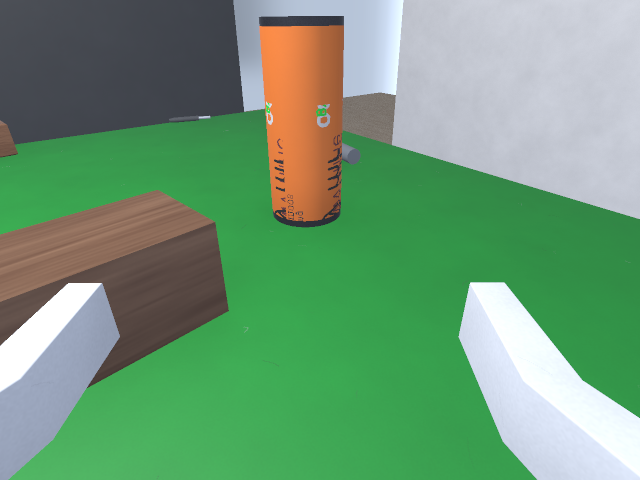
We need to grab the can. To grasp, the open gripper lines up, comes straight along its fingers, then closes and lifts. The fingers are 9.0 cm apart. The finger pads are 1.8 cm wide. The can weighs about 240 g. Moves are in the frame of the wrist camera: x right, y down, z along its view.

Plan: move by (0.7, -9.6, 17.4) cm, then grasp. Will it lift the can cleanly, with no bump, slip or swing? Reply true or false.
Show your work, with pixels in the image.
Open fingertips: (253, 127) and (382, 127)
Their height above the table: 6.7 cm
Way in: clear.
The fingers overlap it by 2.2 cm from their tips.
Width at the pads: 5.1 cm
Once gripped, the pads press on it about 15° from head-on.
Weight: about 240 g
Center of mass: (304, 125)
The pads can hold that.
Answer: true
